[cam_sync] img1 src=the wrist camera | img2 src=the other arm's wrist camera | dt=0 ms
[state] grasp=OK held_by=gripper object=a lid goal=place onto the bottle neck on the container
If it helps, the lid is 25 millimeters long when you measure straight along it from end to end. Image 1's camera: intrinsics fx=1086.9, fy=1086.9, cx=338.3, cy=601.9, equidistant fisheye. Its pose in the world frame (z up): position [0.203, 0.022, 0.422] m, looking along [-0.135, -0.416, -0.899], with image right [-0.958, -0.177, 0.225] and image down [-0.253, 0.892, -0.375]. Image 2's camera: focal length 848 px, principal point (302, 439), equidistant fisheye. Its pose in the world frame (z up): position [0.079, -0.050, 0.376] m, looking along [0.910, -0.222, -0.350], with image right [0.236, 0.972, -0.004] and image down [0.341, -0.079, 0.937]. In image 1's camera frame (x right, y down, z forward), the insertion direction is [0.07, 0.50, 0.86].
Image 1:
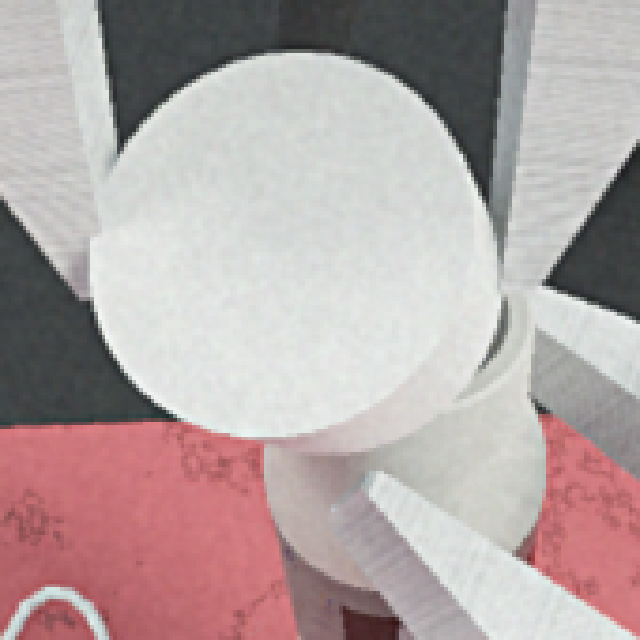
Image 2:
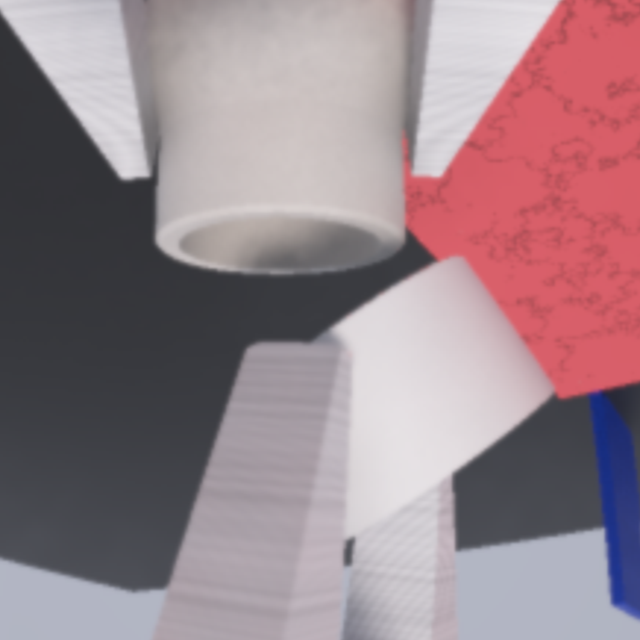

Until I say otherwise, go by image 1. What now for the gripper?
Swing the lid's tail end 13° right and 32° away from the camera, pivoting on its leading end. Shift the lid 8.7 mm right and 7.9 mm away from the camera. Then guide it straight on.
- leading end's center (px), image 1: (332, 286)
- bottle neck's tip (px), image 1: (399, 313)
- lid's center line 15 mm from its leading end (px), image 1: (298, 258)
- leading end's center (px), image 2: (349, 337)
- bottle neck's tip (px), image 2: (280, 246)
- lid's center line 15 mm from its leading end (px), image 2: (404, 416)
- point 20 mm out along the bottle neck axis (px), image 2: (280, 375)
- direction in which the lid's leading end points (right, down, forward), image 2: [-0.57, -0.82, 0.05]
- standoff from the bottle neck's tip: 13.6 mm
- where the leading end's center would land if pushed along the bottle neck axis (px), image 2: (349, 254)
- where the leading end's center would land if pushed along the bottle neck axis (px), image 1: (340, 357)
